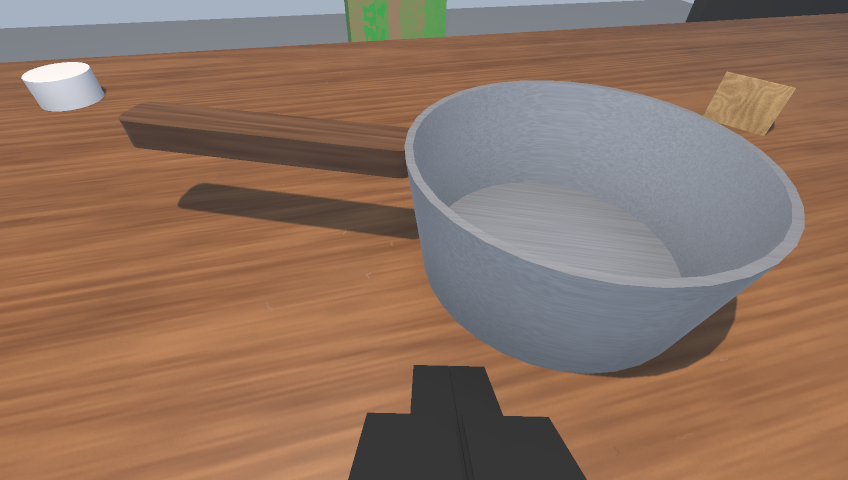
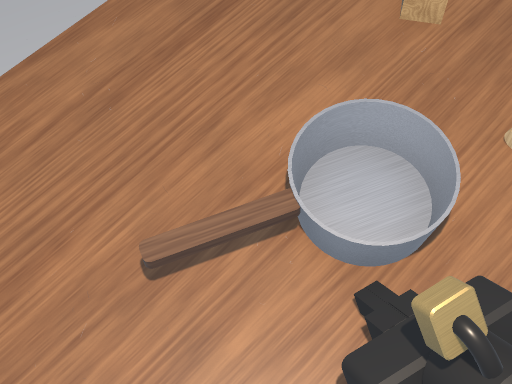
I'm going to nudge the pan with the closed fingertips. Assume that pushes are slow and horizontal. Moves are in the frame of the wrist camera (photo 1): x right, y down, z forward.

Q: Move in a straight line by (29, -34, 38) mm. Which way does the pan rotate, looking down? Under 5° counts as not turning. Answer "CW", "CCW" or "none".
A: none

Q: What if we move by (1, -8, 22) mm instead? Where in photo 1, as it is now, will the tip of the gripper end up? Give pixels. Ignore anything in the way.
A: (446, 352)
